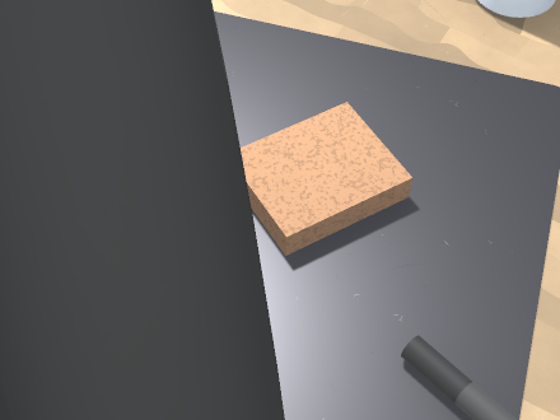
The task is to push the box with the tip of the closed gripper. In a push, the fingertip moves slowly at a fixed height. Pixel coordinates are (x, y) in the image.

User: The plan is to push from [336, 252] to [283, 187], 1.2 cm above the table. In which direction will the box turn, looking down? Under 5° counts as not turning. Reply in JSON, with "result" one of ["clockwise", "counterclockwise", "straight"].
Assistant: {"result": "clockwise"}
